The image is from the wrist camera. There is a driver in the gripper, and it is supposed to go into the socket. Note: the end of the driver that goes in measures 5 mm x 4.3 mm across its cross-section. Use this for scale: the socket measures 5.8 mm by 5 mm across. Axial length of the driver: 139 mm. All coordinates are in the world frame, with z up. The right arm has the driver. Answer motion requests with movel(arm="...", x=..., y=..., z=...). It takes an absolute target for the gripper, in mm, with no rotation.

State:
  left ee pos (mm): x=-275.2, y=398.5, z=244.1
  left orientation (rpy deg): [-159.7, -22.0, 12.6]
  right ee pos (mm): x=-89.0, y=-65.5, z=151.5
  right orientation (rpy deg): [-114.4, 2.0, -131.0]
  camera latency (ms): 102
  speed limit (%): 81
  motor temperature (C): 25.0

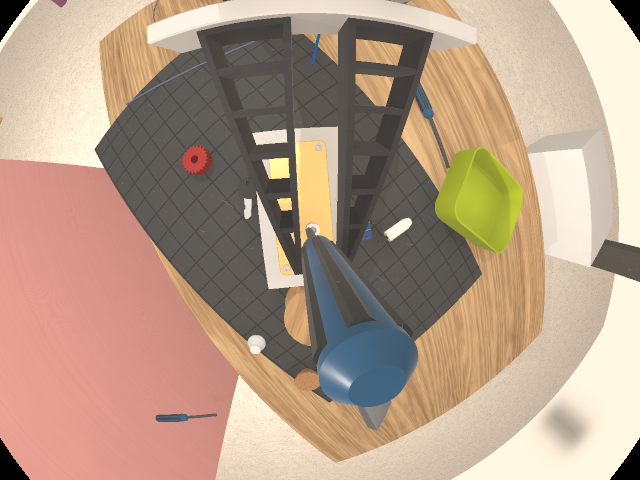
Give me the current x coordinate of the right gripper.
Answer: -89.0 mm
